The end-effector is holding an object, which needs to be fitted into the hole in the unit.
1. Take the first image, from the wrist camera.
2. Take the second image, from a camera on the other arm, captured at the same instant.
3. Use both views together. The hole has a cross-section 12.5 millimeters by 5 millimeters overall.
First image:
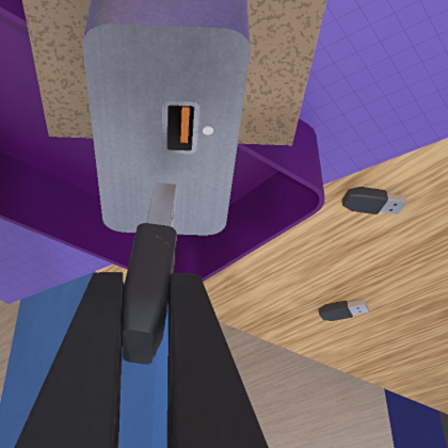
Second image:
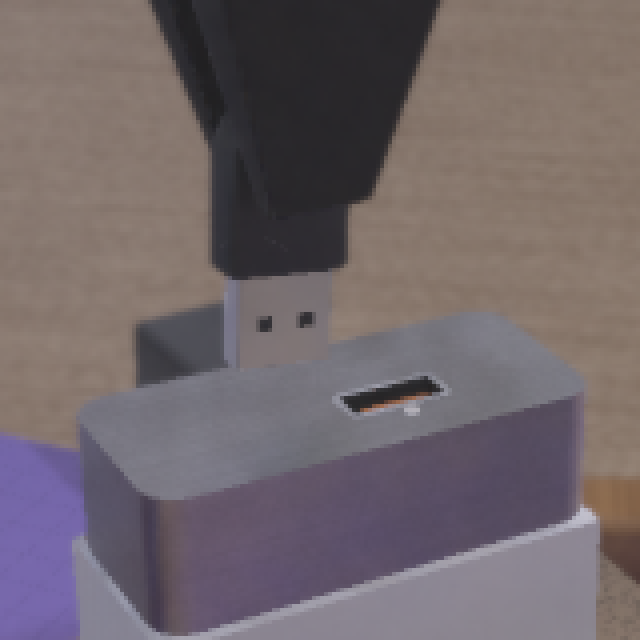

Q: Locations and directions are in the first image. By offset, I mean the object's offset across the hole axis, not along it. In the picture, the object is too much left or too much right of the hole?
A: Too much left

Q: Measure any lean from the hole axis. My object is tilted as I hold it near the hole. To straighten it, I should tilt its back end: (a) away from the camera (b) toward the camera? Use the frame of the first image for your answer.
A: a

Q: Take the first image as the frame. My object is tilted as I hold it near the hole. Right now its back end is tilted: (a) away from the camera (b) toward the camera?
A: b

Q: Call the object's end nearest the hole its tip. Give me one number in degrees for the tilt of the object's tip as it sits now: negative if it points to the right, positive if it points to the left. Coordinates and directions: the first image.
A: -6°

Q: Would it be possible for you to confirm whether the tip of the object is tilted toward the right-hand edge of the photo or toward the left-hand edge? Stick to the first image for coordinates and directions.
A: It is tilted toward the right-hand edge.

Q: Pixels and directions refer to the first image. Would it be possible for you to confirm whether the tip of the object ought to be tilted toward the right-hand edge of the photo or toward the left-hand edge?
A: It ought to be tilted toward the left-hand edge.

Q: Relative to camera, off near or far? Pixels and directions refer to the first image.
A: Far
